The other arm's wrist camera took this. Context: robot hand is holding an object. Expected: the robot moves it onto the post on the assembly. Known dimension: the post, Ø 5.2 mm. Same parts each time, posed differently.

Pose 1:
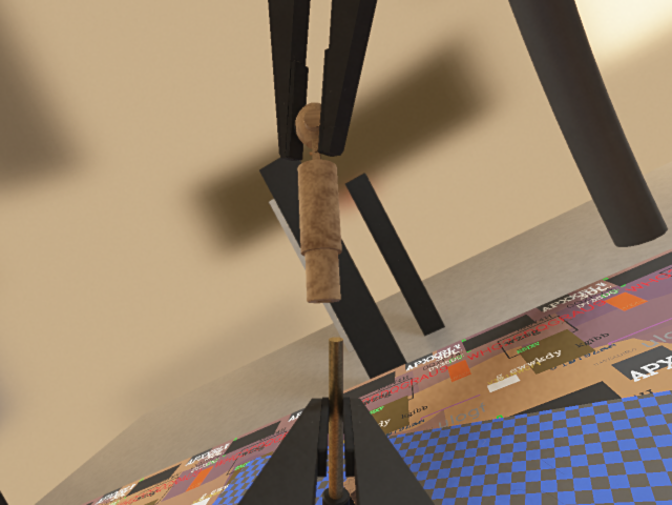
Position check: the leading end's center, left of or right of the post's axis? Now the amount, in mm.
4 mm left
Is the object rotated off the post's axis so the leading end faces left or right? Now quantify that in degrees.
2.9 deg right
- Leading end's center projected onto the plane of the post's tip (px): (323, 340)

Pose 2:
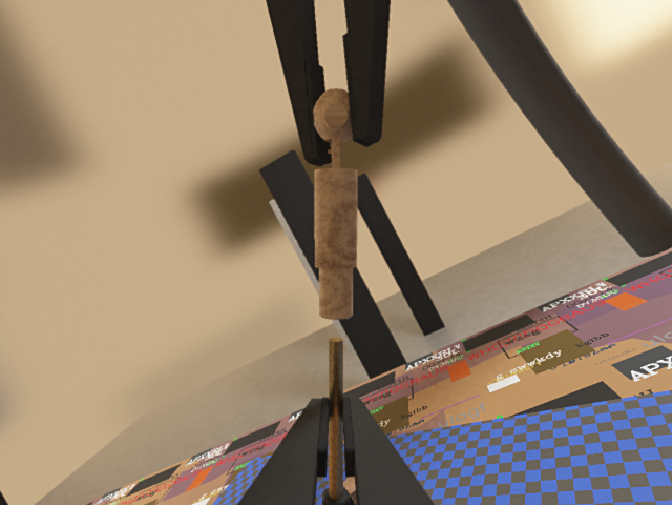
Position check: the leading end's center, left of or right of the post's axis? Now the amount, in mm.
0 mm
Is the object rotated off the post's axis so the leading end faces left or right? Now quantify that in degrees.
0.0 deg
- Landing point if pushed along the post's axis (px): (336, 339)

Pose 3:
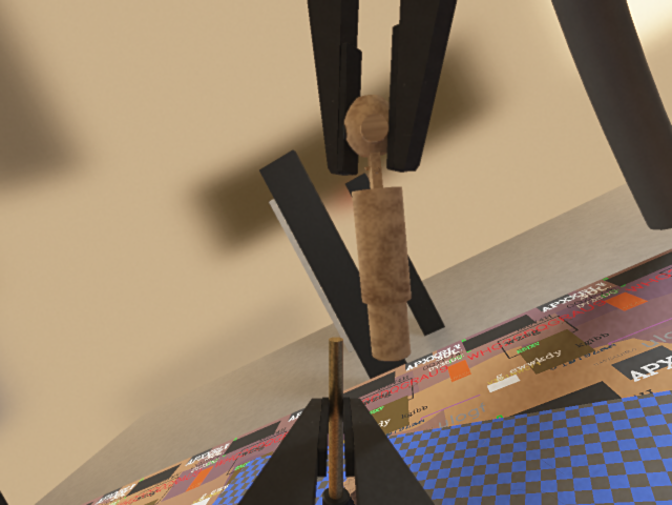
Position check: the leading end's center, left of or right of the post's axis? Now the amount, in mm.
18 mm right
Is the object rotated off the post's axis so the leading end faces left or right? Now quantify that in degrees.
5.8 deg right
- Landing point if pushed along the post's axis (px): (391, 358)

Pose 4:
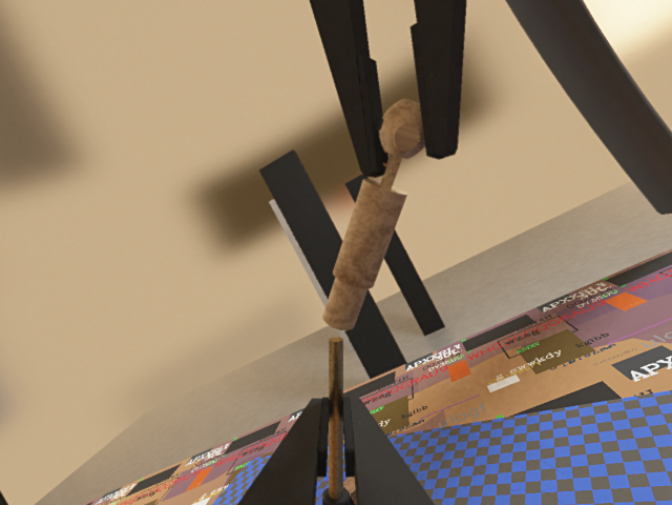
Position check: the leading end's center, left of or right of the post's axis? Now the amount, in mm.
1 mm right
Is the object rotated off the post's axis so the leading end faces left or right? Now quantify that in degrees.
17.2 deg left
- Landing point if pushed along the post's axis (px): (338, 338)

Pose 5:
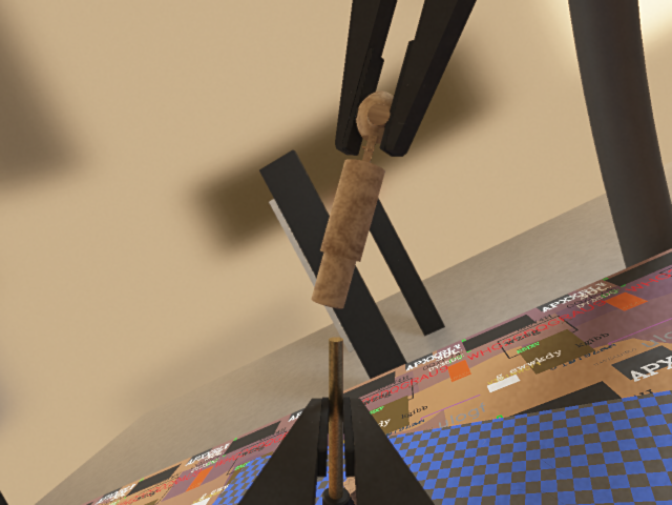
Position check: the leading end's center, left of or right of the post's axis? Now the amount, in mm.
3 mm left
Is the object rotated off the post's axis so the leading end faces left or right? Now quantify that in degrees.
15.5 deg left
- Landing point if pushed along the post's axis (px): (327, 339)

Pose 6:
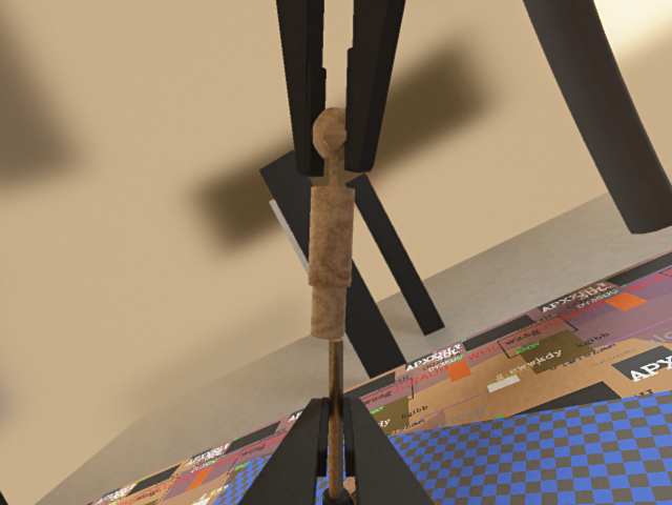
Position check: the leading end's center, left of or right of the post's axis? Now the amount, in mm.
3 mm left
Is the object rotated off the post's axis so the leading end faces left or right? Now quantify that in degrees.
2.3 deg left
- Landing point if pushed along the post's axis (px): (327, 341)

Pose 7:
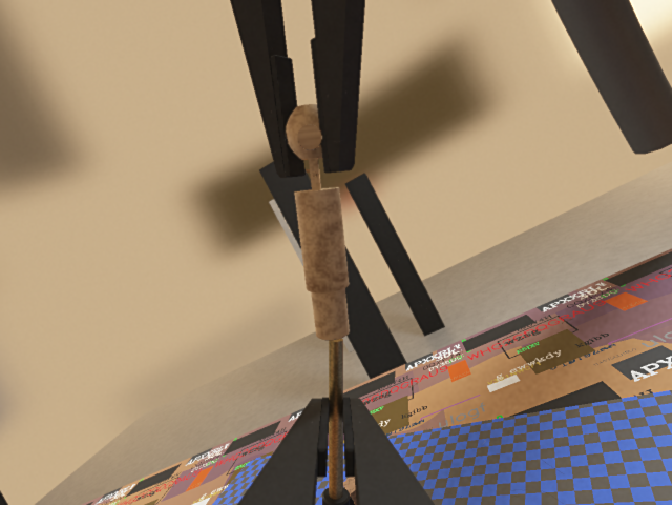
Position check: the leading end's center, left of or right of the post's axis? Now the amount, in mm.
1 mm left
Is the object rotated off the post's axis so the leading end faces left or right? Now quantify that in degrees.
5.9 deg right
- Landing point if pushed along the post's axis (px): (332, 340)

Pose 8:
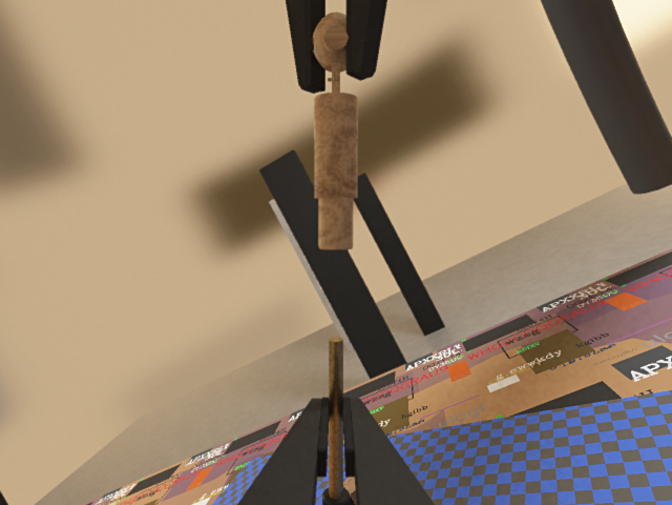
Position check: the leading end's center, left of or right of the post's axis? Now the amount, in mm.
0 mm
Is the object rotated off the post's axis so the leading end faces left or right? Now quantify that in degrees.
0.0 deg
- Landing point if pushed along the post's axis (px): (335, 339)
